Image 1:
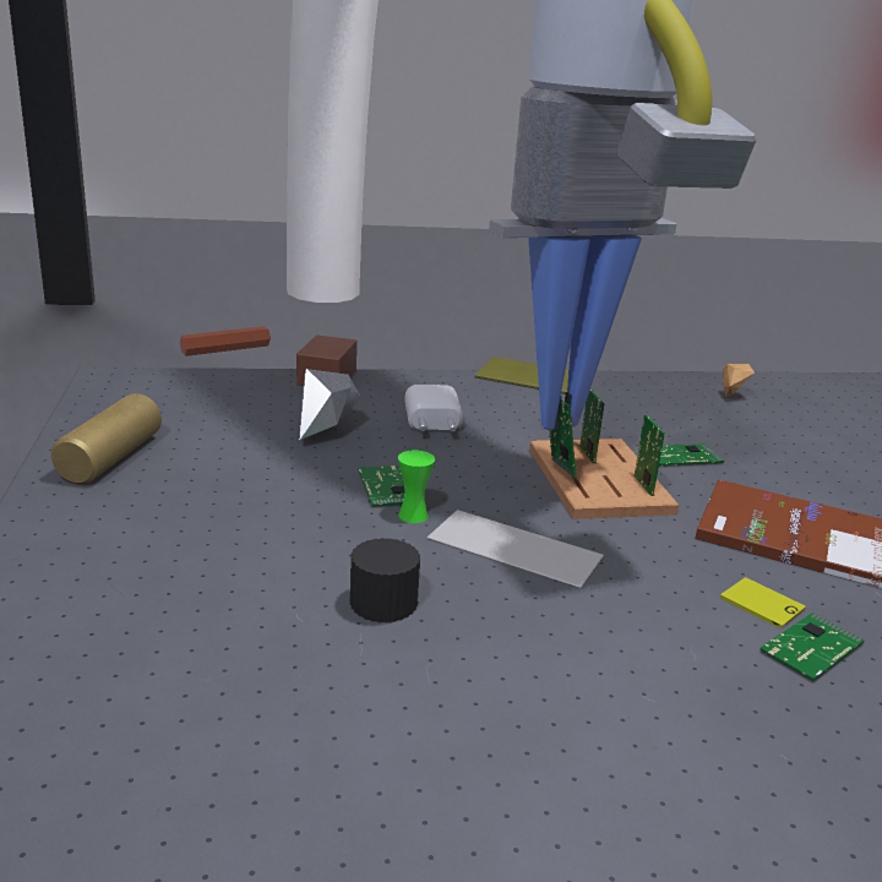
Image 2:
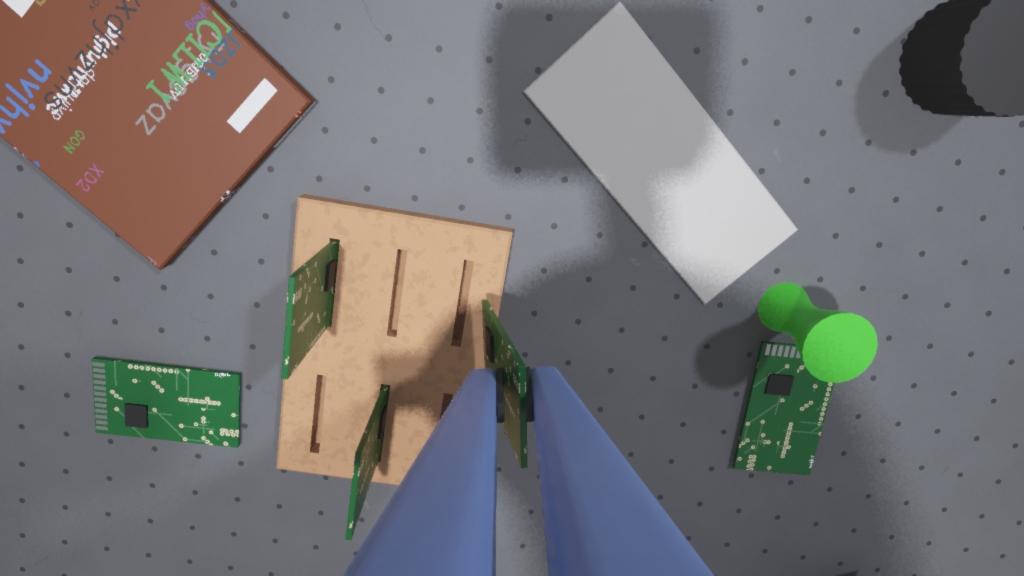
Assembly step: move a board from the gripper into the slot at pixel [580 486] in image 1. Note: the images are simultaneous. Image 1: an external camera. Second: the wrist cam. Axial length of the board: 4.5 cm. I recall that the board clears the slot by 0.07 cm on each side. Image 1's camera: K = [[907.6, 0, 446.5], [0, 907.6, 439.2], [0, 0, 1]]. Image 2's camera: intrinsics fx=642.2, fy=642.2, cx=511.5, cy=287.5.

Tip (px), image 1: [564, 468]
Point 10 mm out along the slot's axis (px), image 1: [582, 471]
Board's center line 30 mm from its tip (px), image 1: [559, 421]
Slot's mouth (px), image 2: [462, 304]
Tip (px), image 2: [486, 341]
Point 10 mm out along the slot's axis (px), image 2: [460, 315]
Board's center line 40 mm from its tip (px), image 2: [518, 408]
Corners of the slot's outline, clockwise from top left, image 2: [464, 259], [474, 261], [460, 347], [451, 345]
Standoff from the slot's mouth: 8.4 mm
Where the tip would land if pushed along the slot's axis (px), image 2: [486, 331]
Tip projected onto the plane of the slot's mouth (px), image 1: [562, 481]
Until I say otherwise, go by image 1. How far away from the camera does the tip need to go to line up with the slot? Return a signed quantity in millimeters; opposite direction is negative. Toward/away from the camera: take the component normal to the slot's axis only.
-3.7
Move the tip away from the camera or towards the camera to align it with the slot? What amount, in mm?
Towards, 3.7 mm
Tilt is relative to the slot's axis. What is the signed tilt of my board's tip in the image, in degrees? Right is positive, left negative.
11°
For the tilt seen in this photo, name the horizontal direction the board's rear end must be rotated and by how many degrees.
Right, 11°
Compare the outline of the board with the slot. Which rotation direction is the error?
Counterclockwise
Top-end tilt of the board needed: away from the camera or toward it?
The top end needs tilting 5° away from the camera.
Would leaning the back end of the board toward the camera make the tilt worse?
Yes
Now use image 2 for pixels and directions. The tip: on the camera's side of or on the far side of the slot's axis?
Far side
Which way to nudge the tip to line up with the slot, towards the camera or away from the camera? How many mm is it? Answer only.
Towards, 7.6 mm
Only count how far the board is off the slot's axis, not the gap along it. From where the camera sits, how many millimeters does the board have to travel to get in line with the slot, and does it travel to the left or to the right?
8.1 mm, to the left
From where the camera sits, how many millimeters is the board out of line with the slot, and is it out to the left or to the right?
8.1 mm, to the right
